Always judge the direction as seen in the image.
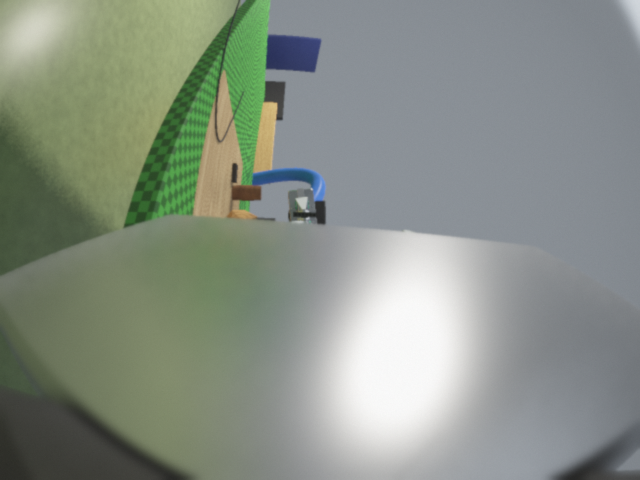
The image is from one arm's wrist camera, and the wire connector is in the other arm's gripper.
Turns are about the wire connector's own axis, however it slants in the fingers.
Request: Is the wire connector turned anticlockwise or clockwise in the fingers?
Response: clockwise
